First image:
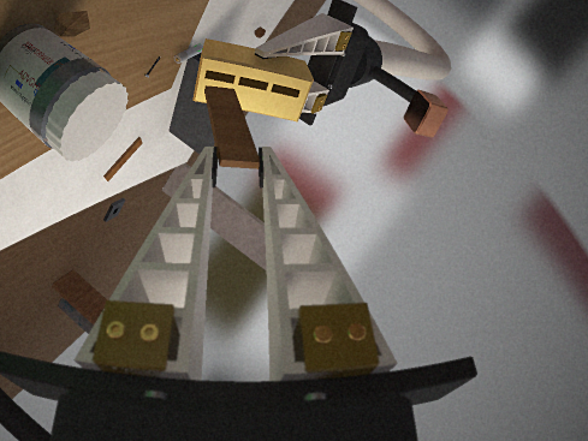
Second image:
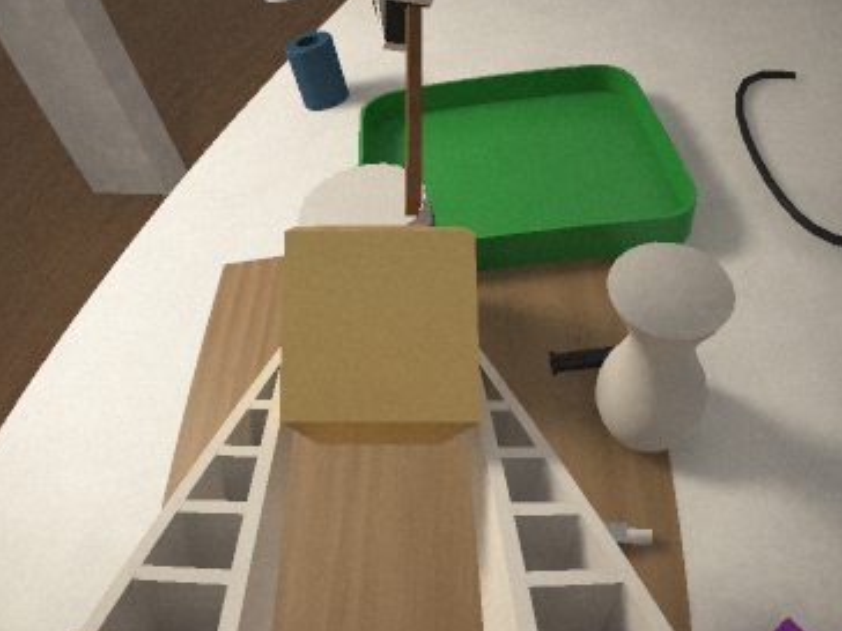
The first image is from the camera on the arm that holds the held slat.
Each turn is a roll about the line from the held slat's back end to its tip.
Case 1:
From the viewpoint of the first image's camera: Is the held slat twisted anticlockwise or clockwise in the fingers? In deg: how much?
13 degrees clockwise
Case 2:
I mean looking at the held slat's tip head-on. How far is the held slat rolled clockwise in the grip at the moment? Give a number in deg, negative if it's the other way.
-13
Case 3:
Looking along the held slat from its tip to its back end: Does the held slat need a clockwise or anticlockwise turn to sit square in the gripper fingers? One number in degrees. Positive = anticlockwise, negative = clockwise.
-13
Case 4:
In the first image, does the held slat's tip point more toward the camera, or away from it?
Away
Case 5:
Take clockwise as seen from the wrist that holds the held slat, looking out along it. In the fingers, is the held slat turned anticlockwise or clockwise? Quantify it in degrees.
13 degrees clockwise
